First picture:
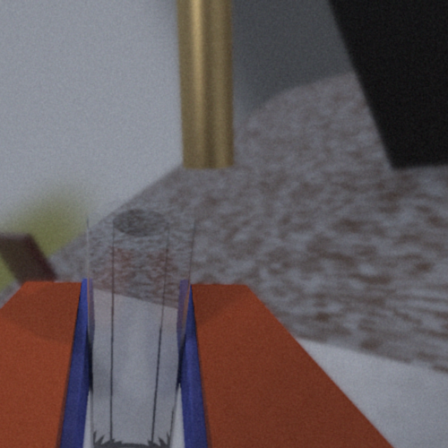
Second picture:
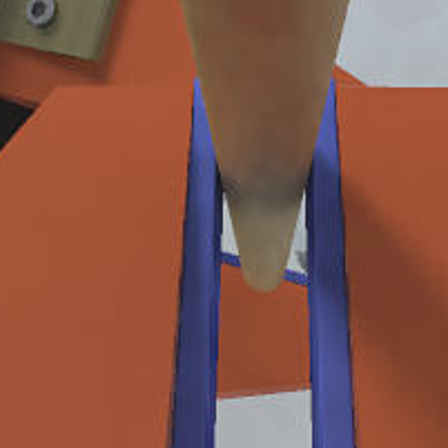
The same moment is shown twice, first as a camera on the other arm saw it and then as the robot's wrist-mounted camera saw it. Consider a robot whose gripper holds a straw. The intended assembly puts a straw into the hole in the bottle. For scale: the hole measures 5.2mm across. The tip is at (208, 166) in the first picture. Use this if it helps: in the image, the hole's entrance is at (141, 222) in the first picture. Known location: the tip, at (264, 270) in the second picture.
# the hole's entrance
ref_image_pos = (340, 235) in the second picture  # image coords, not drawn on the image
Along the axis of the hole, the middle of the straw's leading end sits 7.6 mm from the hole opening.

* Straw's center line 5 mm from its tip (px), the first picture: (206, 100)
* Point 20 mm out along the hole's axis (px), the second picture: (280, 218)
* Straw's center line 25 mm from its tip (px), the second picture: (264, 248)
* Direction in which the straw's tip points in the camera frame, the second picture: [0.00, 0.26, 0.96]
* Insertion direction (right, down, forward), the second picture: [0.31, 0.24, 0.92]
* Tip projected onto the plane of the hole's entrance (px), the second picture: (287, 273)
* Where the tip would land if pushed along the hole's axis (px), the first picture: (199, 249)

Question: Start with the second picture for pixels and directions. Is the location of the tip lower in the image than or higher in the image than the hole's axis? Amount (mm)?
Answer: 5 mm lower

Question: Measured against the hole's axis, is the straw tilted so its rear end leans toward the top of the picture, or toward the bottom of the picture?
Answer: Up

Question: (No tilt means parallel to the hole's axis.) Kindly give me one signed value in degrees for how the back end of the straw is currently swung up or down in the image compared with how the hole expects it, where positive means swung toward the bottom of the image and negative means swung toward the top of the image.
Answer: -5°

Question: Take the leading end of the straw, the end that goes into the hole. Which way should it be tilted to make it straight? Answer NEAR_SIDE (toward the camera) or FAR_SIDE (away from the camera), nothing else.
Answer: NEAR_SIDE

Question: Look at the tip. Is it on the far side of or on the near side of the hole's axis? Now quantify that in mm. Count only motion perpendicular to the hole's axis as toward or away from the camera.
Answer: 5 mm to the far side

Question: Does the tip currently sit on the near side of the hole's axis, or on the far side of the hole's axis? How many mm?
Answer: 5 mm to the far side

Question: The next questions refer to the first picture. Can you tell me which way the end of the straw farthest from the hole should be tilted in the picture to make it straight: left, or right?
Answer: Right

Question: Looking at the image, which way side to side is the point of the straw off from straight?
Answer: Right
